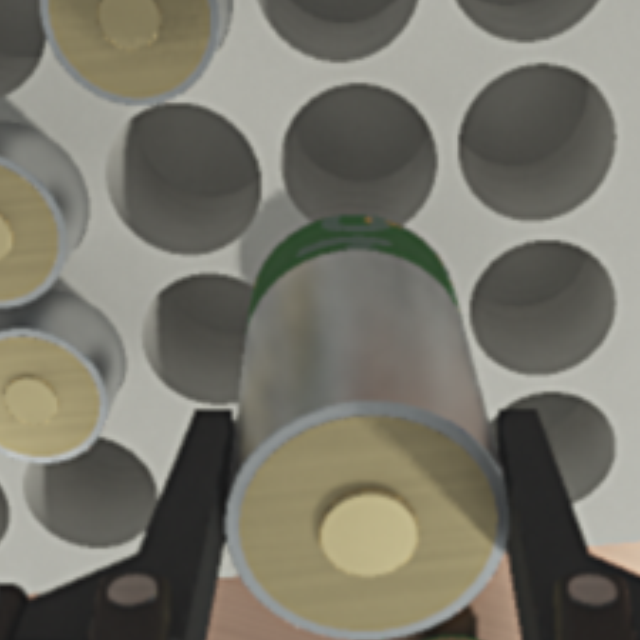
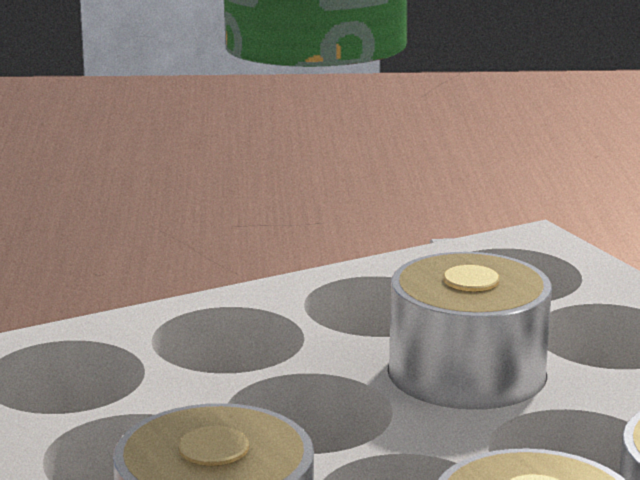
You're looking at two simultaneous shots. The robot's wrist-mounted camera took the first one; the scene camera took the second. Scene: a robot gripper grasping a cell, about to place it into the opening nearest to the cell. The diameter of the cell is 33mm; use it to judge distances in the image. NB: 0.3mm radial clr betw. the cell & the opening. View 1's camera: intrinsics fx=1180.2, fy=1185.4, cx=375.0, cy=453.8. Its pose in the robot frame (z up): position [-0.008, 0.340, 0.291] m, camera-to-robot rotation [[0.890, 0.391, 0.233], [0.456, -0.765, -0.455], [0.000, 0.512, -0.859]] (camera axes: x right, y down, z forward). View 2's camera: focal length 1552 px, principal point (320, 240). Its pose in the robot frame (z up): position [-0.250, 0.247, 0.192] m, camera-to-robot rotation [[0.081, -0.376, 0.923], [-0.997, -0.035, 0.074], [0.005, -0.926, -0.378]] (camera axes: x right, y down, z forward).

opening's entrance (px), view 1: (358, 163)
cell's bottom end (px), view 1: (353, 313)
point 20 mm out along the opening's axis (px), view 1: (357, 193)
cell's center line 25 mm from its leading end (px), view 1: (358, 385)
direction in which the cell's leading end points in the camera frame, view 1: [-0.04, -0.51, 0.86]
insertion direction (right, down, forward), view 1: [0.00, -0.51, 0.86]
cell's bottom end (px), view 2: (315, 46)
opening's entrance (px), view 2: (308, 411)
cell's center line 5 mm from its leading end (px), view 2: (315, 19)
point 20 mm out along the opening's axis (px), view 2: (309, 321)
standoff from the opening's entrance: 75.0 mm
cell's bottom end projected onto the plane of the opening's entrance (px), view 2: (314, 410)
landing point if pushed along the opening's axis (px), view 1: (359, 169)
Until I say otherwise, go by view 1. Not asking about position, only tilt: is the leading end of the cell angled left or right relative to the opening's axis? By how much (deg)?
left, 3 degrees
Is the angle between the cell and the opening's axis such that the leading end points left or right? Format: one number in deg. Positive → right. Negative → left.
-3
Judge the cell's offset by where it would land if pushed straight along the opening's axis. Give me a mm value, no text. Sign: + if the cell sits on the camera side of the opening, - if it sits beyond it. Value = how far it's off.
-1.2
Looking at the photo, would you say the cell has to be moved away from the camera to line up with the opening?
No
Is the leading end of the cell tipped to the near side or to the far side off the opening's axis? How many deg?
0 degrees
